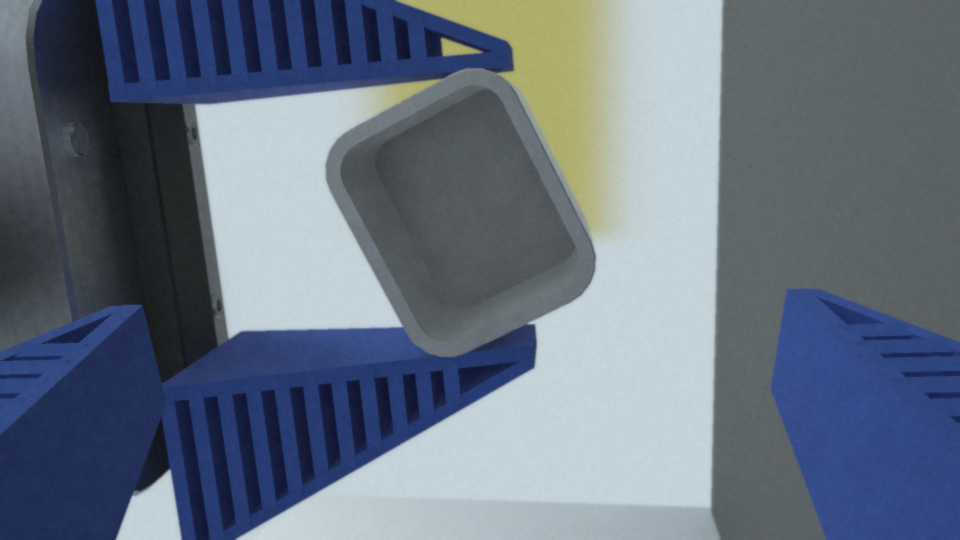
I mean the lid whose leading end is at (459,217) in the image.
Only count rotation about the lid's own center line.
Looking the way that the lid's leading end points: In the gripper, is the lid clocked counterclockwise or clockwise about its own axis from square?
Clockwise

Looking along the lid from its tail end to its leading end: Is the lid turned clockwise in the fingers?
Yes

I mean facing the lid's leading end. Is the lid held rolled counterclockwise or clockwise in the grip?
Counterclockwise
